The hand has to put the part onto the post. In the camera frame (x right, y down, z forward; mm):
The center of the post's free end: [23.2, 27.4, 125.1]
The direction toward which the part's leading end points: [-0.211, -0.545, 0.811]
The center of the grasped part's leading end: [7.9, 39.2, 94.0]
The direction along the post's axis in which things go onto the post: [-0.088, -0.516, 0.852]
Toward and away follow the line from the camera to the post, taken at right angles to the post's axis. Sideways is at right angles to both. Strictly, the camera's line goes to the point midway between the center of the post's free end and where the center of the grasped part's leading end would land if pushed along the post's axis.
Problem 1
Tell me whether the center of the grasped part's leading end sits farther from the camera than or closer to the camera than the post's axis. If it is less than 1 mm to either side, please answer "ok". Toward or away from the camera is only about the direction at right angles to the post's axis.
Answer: closer
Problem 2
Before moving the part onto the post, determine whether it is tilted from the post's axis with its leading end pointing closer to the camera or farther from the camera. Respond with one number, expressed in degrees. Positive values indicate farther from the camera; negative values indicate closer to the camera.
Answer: -4
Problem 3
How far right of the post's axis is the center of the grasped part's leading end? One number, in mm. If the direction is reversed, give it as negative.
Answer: -16
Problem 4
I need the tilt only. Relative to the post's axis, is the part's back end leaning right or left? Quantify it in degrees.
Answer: 6 degrees right
